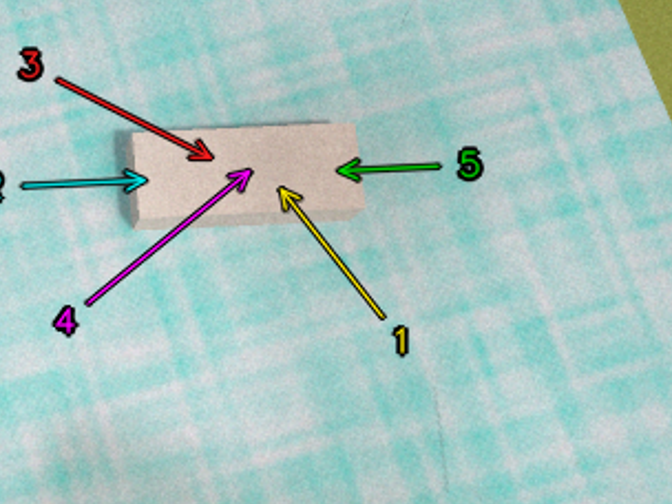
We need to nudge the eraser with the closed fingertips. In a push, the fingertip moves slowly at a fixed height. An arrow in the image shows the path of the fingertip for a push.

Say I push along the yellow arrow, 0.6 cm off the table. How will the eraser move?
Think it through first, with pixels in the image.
The push goes from (382, 317) to (281, 190).
In the image, it goes mostly up.
The center of mass is at (242, 177).
The push's line passes right of the center of mass.
Pushing up, right of the center of mass, turns it counterclockwise.
Answer: It slides, and turns counterclockwise by about 15° (seen from above).
